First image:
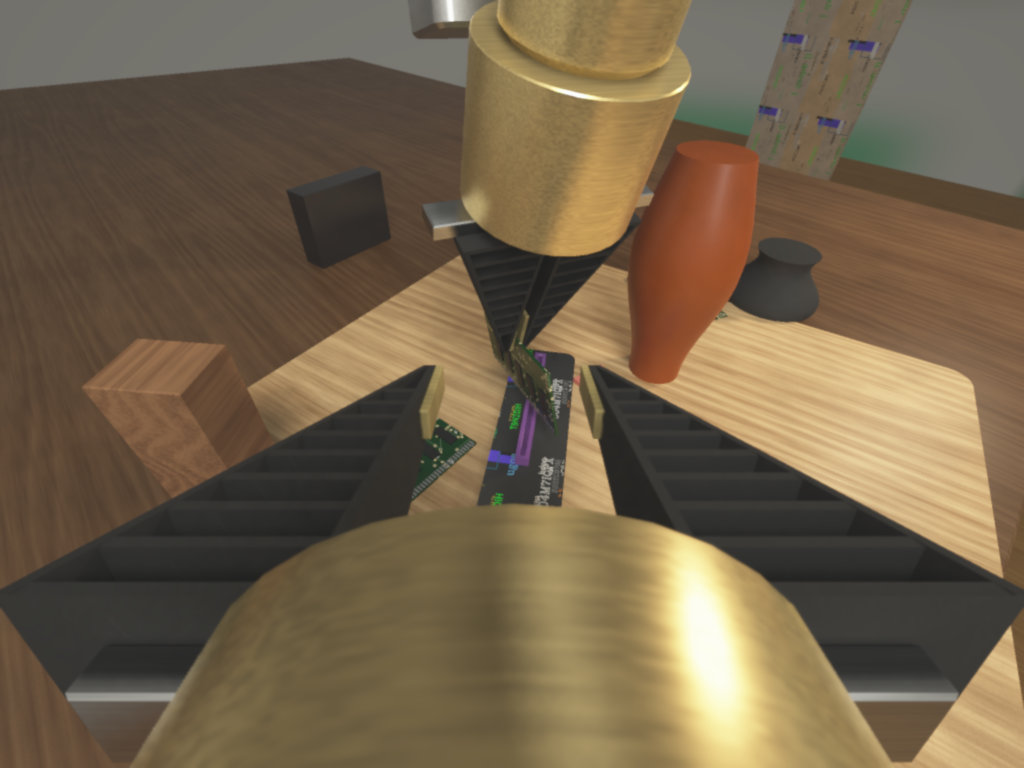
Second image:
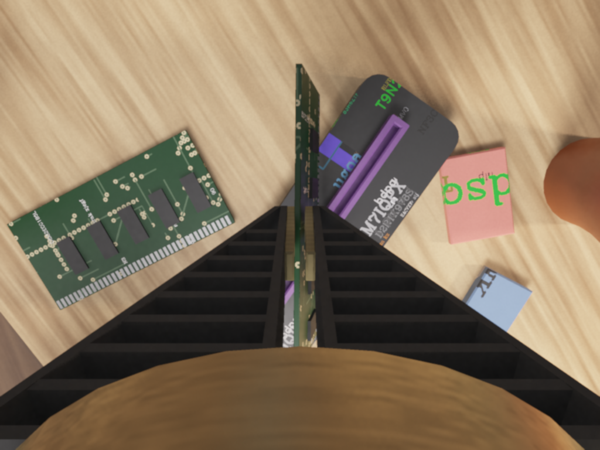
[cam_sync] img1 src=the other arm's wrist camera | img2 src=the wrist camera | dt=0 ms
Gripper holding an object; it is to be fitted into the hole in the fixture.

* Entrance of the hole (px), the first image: (532, 399)
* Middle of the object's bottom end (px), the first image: (522, 391)
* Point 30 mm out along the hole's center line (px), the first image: (535, 358)
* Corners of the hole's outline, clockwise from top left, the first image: (538, 355), (542, 356), (525, 453), (520, 452)
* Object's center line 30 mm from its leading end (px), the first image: (514, 349)
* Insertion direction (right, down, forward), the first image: [-0.02, 0.74, 0.67]
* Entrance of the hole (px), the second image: (329, 224)
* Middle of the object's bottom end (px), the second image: (316, 216)
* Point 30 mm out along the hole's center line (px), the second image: (334, 242)
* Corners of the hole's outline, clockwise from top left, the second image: (392, 126), (398, 130), (270, 315), (264, 311)
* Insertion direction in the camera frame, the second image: [0.01, -0.18, 0.98]
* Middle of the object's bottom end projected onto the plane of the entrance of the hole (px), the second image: (316, 213)
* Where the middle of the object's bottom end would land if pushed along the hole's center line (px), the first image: (522, 397)
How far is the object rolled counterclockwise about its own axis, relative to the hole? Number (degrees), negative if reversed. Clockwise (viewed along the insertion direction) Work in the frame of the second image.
34
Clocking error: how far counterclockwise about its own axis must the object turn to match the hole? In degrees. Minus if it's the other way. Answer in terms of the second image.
-34
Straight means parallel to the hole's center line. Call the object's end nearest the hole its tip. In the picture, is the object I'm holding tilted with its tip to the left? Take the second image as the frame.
No
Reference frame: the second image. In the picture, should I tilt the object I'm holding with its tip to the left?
Yes
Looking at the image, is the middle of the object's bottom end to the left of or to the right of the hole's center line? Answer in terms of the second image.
Left
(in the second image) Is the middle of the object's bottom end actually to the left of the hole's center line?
Yes
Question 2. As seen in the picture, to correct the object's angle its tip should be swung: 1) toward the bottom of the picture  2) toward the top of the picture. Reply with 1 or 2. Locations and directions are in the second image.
2
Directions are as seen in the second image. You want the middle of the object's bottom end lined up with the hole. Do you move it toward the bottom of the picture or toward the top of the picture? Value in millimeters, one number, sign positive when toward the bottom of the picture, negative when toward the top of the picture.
3.7
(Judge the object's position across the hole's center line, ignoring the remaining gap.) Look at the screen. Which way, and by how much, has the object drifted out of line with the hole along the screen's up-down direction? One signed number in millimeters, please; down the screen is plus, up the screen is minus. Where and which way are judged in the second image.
-3.7 mm
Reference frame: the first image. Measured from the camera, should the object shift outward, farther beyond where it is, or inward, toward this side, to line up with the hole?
Inward
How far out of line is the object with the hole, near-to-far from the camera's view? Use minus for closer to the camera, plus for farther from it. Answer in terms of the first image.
+1.0 mm
